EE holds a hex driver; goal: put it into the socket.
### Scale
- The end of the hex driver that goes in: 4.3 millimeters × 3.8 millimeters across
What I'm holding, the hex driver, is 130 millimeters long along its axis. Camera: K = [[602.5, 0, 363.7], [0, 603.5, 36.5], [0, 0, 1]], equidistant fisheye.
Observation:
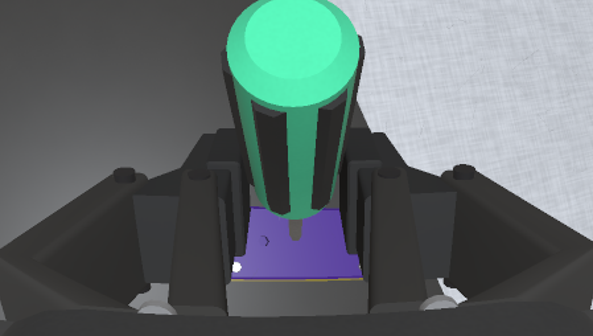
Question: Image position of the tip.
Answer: [295, 235]
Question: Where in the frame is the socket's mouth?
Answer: [263, 241]
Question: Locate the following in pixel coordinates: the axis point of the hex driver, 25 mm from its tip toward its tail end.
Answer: [295, 217]
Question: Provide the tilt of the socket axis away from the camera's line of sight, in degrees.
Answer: 8.7°
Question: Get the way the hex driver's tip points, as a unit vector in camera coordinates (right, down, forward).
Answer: [-0.10, 0.53, 0.84]
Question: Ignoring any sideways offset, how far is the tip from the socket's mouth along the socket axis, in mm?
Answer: Can't tell exactly from nearly end-on: roughly 45 to 74 mm. A side view would help.
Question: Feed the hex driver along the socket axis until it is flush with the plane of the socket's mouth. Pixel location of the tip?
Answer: [268, 240]
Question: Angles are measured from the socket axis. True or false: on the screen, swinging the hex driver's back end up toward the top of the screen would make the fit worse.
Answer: True
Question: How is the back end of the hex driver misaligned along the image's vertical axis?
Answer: Tilted up
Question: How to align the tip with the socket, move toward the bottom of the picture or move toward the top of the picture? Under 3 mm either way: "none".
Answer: none
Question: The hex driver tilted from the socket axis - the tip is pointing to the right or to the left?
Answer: right
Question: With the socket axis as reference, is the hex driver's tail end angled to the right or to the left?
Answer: left
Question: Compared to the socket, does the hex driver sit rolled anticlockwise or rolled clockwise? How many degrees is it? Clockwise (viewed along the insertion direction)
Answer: Unclear from this view: probably between 15.0° clockwise and 17.0° anticlockwise. A closer look or another angle would help.
